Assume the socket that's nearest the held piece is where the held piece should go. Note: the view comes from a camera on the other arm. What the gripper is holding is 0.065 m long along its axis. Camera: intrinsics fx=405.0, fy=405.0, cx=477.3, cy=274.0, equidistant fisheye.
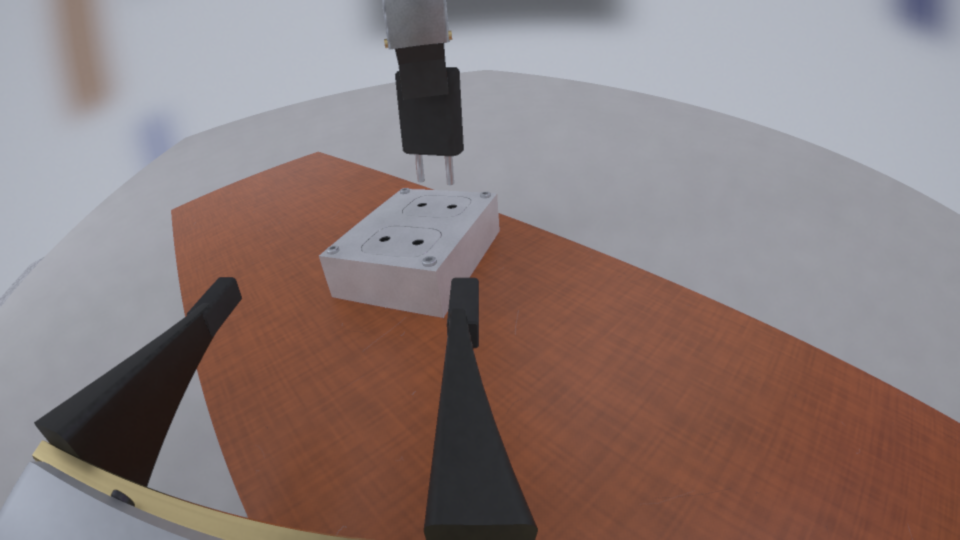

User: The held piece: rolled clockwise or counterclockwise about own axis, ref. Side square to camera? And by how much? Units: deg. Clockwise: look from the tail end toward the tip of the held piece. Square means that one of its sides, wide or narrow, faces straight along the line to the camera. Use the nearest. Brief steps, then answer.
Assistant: Across its tip, its midline runs from (418, 181) to (453, 184)
Square to the camera, that would run from (415, 185) to (455, 181)
So it's rolled about 29° clockwise
Final answer: 29° clockwise
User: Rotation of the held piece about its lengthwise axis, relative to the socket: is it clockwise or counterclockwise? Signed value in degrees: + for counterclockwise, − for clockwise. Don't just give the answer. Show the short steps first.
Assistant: Across its tip, its midline runs from (418, 181) to (453, 184)
Matched to the socket, that would run from (417, 181) to (454, 184)
So it's rolled about 2° clockwise
Final answer: -2
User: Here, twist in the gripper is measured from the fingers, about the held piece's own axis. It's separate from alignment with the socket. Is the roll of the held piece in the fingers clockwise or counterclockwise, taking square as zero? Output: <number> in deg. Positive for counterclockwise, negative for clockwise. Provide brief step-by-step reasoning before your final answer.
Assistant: Across its tip, its midline runs from (418, 181) to (453, 184)
Square in the fingers, that would run from (415, 184) to (455, 181)
So it's rolled about 28° clockwise
Final answer: -28
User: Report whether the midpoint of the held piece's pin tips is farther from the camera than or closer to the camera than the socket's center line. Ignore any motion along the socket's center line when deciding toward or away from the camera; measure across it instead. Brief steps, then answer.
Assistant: Tip at (435, 182), socket at (436, 205)
Gap along the axis ≈ 11.8 mm
Pushed straight in, it lands at (438, 201)
Its miss has a component of 3.7 px farther from the camera
Scale that way ≈ 0.65 px/mm
Offset = 3.7 / 0.65 = 5.7 mm
Final answer: Farther
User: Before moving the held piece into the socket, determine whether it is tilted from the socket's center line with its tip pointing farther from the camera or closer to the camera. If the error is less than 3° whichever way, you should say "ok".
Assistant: ok
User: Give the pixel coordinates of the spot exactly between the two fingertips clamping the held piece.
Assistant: (426, 92)
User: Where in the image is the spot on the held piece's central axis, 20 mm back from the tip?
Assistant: (432, 149)
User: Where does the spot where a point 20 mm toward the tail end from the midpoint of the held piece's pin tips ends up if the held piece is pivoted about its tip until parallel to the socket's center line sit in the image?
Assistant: (431, 149)
